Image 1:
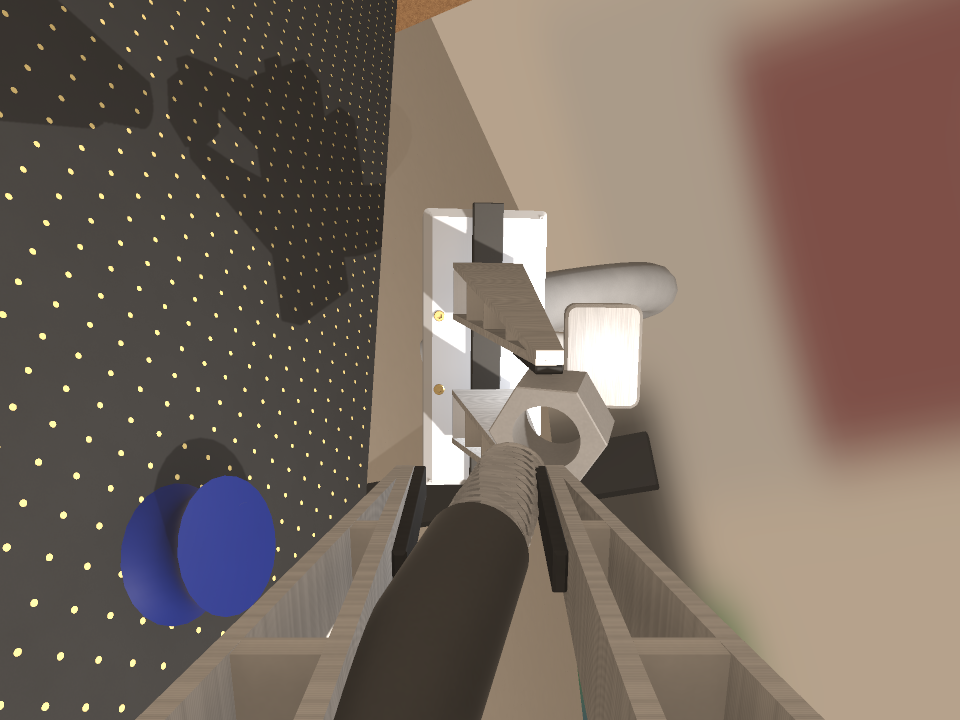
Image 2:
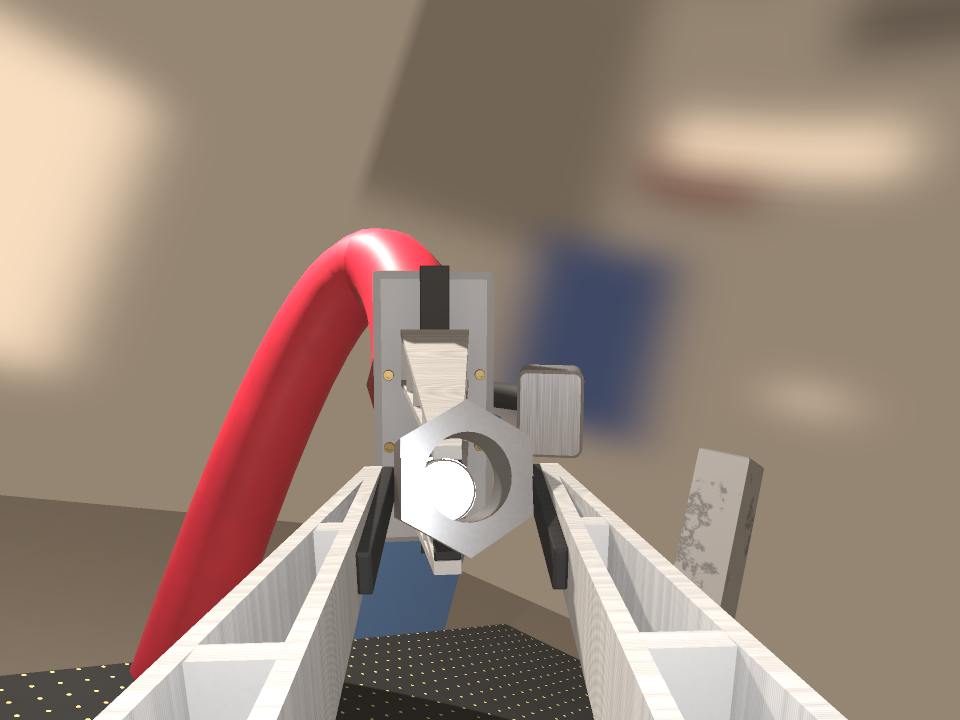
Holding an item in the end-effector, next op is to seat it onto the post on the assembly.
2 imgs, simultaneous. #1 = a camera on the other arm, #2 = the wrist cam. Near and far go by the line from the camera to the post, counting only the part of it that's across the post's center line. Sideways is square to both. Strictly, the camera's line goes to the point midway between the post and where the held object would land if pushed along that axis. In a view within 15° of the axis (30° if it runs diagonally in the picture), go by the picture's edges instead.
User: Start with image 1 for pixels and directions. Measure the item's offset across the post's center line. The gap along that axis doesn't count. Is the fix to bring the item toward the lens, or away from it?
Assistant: Away from the lens, 3 mm.
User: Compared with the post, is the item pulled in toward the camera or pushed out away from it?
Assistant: Pulled in
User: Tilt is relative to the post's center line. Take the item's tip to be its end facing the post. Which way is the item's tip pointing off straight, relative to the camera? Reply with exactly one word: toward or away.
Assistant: away
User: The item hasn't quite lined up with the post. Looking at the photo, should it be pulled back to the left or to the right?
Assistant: It should be pulled back to the left.
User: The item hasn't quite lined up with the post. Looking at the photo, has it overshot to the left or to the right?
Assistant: It has overshot to the right.
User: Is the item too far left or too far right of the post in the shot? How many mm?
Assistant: Right, 3 mm
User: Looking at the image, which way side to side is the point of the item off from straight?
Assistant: Left
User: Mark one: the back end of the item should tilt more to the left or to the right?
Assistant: left
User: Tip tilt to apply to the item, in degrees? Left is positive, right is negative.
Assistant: -2°
